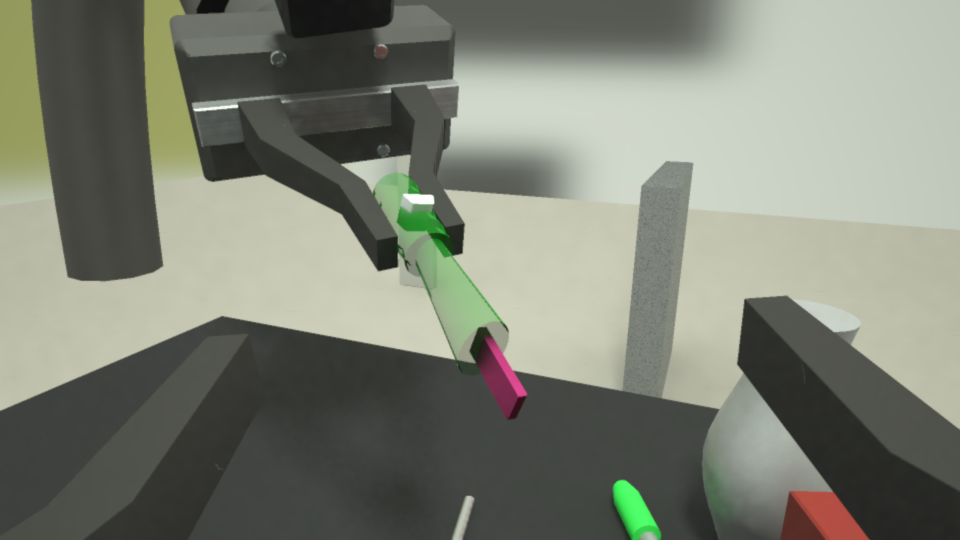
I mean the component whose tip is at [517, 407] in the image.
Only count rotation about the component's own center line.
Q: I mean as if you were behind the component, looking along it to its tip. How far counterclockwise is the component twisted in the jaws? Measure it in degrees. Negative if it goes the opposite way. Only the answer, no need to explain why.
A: 12
